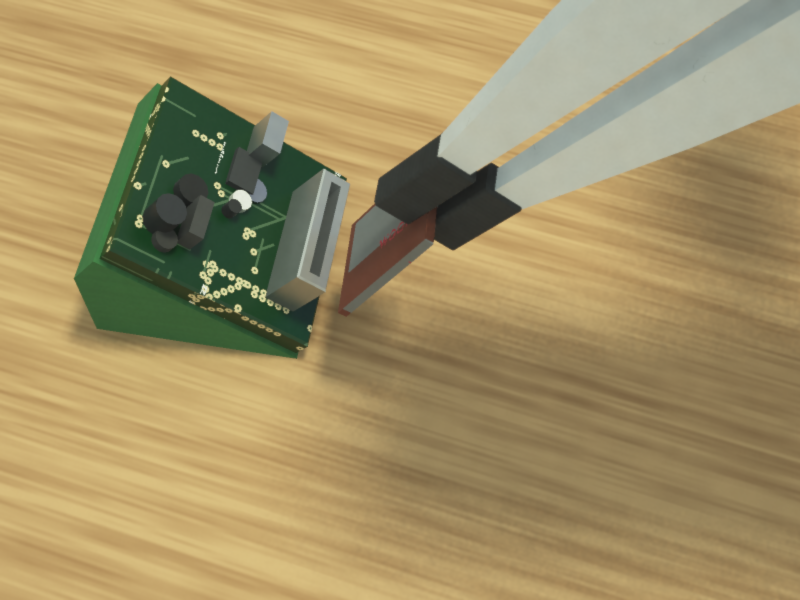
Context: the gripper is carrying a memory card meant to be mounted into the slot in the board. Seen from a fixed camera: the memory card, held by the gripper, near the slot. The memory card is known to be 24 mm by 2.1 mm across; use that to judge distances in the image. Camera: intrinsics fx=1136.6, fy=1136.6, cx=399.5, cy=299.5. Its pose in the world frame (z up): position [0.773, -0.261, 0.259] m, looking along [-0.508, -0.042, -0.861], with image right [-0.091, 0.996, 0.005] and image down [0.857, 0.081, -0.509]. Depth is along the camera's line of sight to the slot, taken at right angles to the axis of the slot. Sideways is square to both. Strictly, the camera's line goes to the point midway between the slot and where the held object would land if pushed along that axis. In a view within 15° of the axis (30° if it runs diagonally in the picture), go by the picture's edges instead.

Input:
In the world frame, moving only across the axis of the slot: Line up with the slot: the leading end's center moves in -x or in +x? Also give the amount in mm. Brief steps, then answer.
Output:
Move down in the image ≈ -10.4 mm, along [0.64, 0.60, -0.48]
Move away from the camera ≈ 6.1 mm, along [-0.77, 0.53, -0.35]
x: -10.4 × 0.64 + 6.1 × -0.77 = -11.4 mm
Answer: -x, 11.4 mm

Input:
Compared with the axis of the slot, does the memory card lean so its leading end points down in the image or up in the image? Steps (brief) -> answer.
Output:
Leading end at (348, 270)
20 mm back along its center line: (400, 224)
If it were straight, that would be at (404, 236)
The difference has a component of 11.9 px up in the image
At about 4.95 px/mm, that's 11.9 / 4.95 = 2.4 mm
Its back end leans asin(2.4 / 20) = 7° that way, so its leading end points down in the image
Answer: down

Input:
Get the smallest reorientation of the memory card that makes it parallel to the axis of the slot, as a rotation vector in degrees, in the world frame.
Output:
[-3, 6, -4]

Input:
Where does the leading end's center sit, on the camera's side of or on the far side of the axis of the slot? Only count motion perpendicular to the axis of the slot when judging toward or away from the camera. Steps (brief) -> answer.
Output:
Leading end at (348, 270), slot at (325, 228)
Gap along the axis ≈ 5.9 mm
Pushed straight in, it lands at (333, 279)
Its miss has a component of 21.1 px towards the camera
Scale that way ≈ 3.44 px/mm
Offset = 21.1 / 3.44 = 6.1 mm
Answer: camera's side

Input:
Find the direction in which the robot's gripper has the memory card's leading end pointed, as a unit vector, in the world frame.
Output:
[0.08, -0.55, -0.83]

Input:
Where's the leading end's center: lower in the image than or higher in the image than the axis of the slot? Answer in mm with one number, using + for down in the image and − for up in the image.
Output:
10.4

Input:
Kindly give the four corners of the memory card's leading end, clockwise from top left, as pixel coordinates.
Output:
(351, 225), (359, 229), (345, 317), (337, 313)

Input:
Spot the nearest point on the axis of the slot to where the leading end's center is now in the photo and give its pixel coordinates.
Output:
(340, 218)
